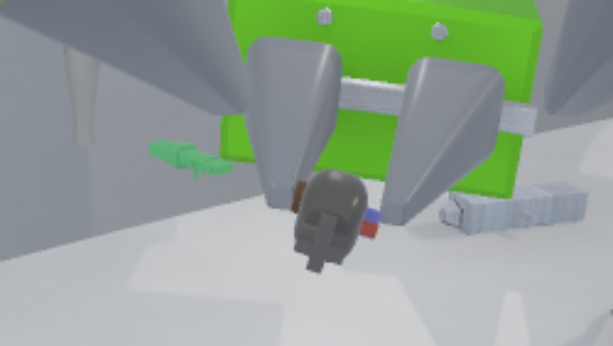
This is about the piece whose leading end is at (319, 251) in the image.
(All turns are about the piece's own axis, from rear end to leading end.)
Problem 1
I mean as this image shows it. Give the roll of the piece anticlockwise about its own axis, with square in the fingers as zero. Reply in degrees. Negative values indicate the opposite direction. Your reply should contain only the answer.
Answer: -10
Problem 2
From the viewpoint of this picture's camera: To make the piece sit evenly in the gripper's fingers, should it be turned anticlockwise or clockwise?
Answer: anticlockwise
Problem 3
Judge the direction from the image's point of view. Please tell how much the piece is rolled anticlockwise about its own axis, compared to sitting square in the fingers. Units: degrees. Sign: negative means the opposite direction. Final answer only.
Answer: -10
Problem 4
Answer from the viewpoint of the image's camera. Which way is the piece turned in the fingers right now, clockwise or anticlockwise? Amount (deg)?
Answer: clockwise, 10°
